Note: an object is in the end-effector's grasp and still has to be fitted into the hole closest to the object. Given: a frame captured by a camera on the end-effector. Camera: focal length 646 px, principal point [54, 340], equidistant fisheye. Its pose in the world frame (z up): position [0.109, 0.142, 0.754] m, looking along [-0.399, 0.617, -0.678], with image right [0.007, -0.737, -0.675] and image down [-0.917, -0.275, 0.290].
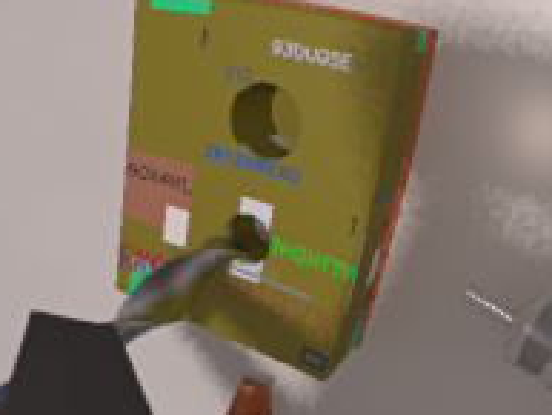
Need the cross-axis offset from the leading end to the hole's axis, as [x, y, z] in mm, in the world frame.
[2.0, -3.9, 0.2]
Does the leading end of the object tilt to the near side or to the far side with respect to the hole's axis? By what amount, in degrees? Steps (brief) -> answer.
Leading end at [225, 247]
30 mm back along its center line: [149, 309]
If it were straight, that would be at [154, 287]
The difference has a component of 17.3 px to the far side
At about 3.56 px/mm, that's 17.3 / 3.56 = 4.9 mm
Its back end leans asin(4.9 / 30) = 9° that way, so its leading end points to the near side
Answer: 9° to the near side
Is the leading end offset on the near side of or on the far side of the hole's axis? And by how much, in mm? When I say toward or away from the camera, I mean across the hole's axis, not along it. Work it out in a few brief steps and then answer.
Leading end at [225, 247], hole at [247, 239]
Gap along the axis ≈ 3.7 mm
Pushed straight in, it lands at [232, 243]
Its miss has a component of 14.7 px to the far side
Scale that way ≈ 3.42 px/mm
Offset = 14.7 / 3.42 = 4.3 mm
Answer: 4.3 mm to the far side
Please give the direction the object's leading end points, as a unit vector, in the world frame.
[0.29, -0.07, -0.95]
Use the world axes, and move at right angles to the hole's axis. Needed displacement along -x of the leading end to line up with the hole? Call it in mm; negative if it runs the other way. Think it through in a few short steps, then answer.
Move toward the bottom of the picture ≈ 0.7 mm, along [-0.79, -0.60, -0.07]
Move to the far side ≈ -4.3 mm, along [-0.60, 0.80, -0.07]
x: 0.7 × -0.79 + -4.3 × -0.6 = 2.0 mm
Answer: -2.0
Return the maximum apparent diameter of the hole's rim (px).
54
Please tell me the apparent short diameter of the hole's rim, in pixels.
45
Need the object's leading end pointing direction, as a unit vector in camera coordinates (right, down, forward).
[0.70, -0.52, 0.49]
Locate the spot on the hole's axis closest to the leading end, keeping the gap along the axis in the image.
[240, 243]
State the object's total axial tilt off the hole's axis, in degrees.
12
